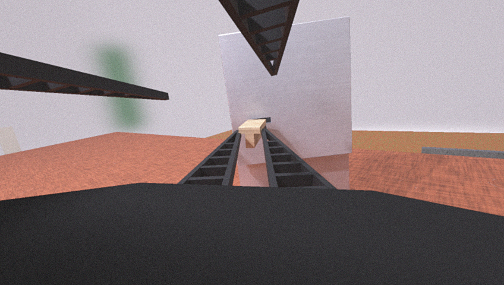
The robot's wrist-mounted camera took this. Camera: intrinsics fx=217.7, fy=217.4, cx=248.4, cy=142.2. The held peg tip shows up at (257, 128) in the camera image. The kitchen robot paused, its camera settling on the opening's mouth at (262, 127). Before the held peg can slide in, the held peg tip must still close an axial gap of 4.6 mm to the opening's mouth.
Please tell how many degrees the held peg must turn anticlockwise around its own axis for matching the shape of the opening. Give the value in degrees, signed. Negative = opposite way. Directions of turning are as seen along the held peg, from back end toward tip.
4
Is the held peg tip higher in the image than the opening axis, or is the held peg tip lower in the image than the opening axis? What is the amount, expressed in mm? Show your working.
Tip at (257, 128), opening at (262, 127)
Gap along the axis ≈ 4.6 mm
Pushed straight in, it lands at (257, 127)
Its miss has a component of 0.2 px toward the bottom of the picture
Scale that way ≈ 1.33 px/mm
Offset = 0.2 / 1.33 = 0.2 mm
Answer: lower, 0.2 mm
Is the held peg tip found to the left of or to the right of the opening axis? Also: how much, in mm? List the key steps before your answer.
Tip at (257, 128), opening at (262, 127)
Gap along the axis ≈ 4.6 mm
Pushed straight in, it lands at (257, 127)
Its miss has a component of 5.4 px to the left
Scale that way ≈ 1.35 px/mm
Offset = 5.4 / 1.35 = 4.0 mm
Answer: left, 4.0 mm
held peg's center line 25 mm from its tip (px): (250, 136)
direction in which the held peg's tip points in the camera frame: [0.20, -0.27, 0.94]
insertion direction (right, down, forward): [0.03, -0.24, 0.97]
